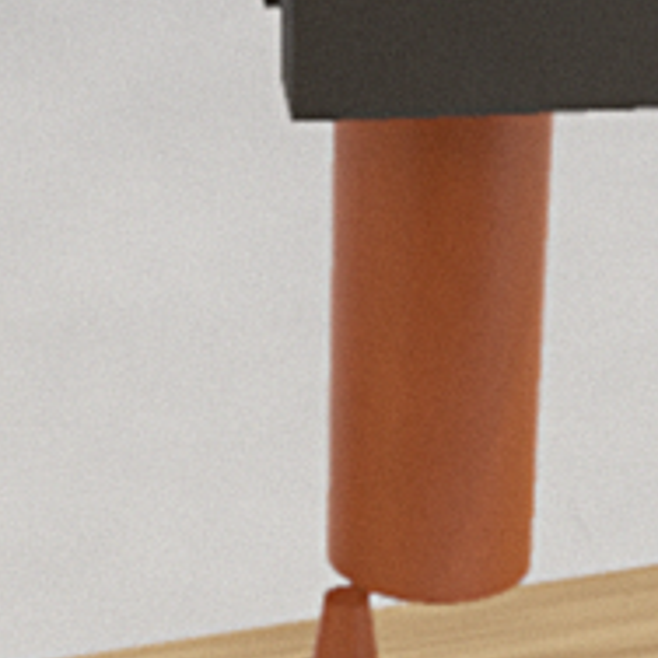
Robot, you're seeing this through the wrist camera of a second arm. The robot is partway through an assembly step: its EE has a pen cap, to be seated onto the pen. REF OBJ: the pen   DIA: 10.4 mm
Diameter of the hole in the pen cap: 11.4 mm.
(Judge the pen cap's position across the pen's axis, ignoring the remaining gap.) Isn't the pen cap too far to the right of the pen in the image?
Yes
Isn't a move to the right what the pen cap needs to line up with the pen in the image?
No
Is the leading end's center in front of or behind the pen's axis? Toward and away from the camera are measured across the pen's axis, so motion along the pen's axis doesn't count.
Behind
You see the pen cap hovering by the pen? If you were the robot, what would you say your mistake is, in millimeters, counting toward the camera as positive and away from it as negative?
-5.2 mm
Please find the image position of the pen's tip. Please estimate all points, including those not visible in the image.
[346, 596]
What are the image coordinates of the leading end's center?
[427, 559]
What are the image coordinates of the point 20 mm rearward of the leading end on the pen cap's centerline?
[436, 290]
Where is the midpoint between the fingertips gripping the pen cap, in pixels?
[447, 33]
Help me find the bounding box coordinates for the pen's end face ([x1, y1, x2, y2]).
[323, 584, 370, 607]
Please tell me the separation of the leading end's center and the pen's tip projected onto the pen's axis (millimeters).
0.3
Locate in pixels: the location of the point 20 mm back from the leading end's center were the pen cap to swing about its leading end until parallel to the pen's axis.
[437, 292]
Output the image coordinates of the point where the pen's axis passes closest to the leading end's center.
[347, 592]
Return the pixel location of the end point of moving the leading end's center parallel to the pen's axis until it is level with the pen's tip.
[427, 563]
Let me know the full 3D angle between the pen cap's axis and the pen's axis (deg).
1
